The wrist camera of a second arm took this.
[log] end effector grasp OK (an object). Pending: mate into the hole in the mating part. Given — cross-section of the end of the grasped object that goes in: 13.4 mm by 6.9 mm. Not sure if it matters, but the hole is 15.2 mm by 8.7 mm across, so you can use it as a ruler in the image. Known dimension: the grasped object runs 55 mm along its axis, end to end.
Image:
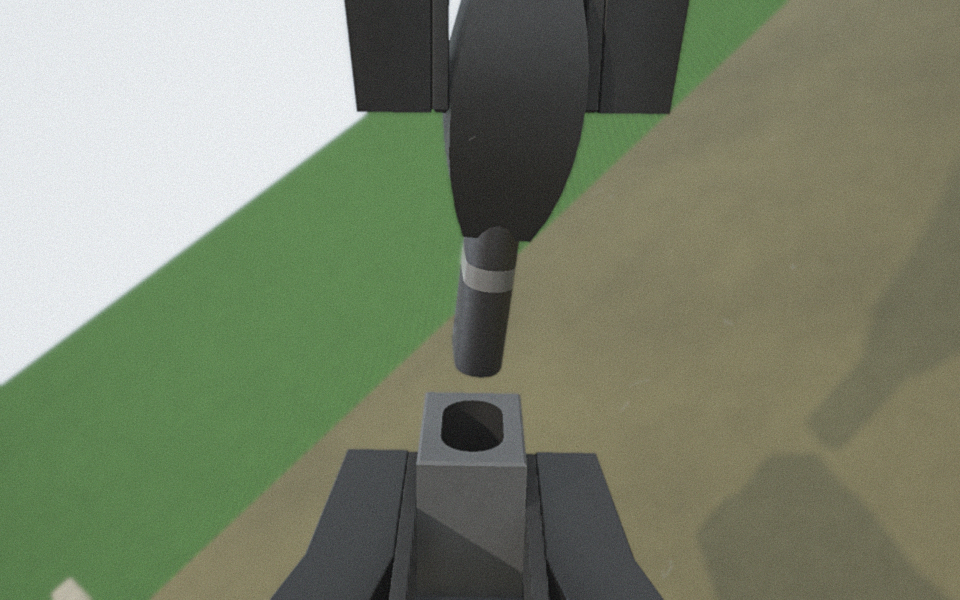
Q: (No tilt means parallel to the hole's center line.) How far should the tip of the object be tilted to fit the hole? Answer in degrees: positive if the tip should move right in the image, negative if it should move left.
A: +5.6°
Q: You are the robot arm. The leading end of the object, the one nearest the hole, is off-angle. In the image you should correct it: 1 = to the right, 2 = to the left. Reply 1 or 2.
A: 1
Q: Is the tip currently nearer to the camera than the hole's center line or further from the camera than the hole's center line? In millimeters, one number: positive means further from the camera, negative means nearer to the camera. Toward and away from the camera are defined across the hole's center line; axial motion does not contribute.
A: 7
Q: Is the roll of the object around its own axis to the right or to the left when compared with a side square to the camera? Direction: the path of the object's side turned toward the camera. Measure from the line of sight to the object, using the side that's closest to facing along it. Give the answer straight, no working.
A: Right
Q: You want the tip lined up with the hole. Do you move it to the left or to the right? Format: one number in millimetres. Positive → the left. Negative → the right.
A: 0
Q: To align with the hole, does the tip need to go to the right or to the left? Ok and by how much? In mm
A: 0 mm
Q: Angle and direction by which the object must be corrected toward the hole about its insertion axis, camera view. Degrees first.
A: 4.8° clockwise
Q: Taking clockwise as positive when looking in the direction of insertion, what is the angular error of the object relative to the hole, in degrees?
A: -4.8°
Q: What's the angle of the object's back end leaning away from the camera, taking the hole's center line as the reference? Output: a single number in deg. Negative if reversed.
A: -3.8
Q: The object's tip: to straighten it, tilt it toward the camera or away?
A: Toward, by 3.8°.
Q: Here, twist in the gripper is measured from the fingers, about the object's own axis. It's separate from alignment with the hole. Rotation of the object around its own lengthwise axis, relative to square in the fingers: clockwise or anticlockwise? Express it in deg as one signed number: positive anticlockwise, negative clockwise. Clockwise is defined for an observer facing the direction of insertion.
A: -0.2
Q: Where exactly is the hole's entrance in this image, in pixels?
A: [472, 424]
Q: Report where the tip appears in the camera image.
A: [475, 356]
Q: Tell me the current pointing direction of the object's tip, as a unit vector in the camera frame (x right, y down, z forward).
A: [-0.12, 0.91, 0.41]
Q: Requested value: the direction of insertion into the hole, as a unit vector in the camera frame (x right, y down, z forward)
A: [-0.02, 0.94, 0.35]
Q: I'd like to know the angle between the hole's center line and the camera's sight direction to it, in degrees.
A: 61.7°
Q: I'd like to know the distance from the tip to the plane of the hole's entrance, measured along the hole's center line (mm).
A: 8 mm
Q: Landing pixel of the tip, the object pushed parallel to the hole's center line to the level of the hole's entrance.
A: [474, 403]
